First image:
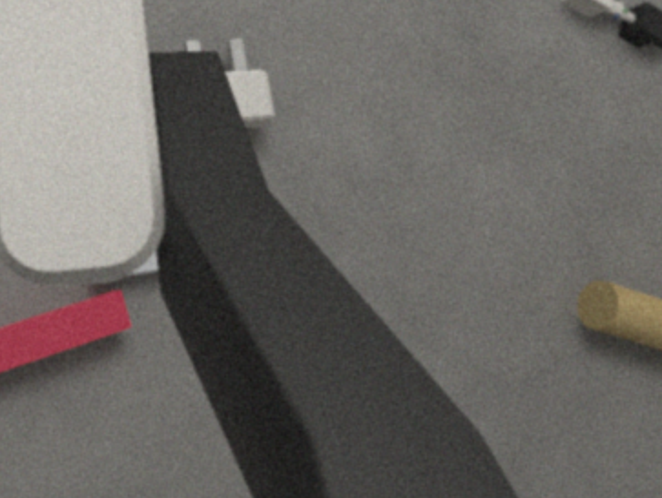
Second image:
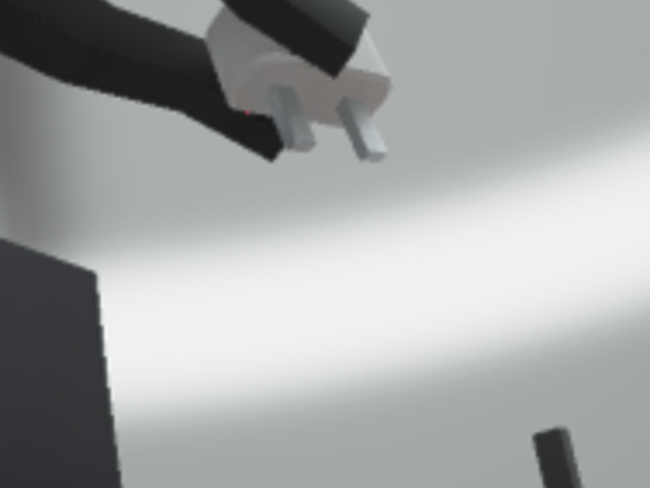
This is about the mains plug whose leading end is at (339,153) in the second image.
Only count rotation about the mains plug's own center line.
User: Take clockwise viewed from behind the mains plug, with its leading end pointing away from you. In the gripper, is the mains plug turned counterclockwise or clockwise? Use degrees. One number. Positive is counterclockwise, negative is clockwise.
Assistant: 3.4
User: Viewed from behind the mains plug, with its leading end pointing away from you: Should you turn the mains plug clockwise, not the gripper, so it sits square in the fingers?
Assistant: Yes
